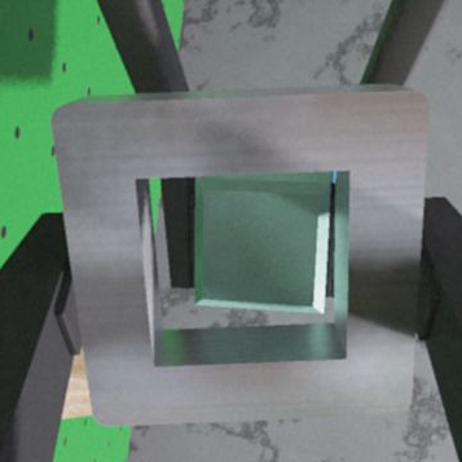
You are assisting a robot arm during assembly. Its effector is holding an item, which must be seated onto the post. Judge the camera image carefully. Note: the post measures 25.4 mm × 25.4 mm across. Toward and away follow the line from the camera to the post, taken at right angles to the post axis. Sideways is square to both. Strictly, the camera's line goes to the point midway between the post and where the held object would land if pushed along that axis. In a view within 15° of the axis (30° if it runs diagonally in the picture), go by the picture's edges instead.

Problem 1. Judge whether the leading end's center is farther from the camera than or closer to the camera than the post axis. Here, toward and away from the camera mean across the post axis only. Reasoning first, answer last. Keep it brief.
Leading end at (245, 245), post at (259, 248)
Gap along the axis ≈ 7.3 mm
Pushed straight on, it lands at (250, 236)
Its miss has a component of 7.9 px closer to the camera
Scale that way ≈ 5.12 px/mm
Offset = 7.9 / 5.12 = 1.5 mm
Answer: closer

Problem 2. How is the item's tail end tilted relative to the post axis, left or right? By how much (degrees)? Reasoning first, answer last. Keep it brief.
Leading end at (245, 245)
10 mm back along its center line: (246, 267)
If it were straight, that would be at (237, 261)
The difference has a component of 10.5 px right
At about 6.29 px/mm, that's 10.5 / 6.29 = 1.7 mm
Its tail end leans asin(1.7 / 10) = 10° that way, so its leading end points left
Answer: 10 degrees right

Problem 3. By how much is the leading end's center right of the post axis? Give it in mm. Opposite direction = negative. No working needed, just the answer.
-2.5

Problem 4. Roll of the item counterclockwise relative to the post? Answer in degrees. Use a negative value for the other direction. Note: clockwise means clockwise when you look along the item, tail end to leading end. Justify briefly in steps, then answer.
Across its leading end, its midline runs from (92, 252) to (398, 239)
Matched to the post, that would run from (91, 243) to (397, 247)
So it's rolled about 3° counterclockwise
Answer: 3

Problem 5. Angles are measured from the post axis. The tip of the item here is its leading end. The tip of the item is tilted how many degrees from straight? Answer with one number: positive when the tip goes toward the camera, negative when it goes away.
+2°

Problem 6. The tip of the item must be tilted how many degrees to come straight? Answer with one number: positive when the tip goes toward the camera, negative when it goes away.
-2°
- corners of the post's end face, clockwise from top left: (203, 189), (319, 194), (313, 306), (202, 299)
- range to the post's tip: 10.9 cm
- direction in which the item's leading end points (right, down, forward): [-0.01, -0.31, 0.95]
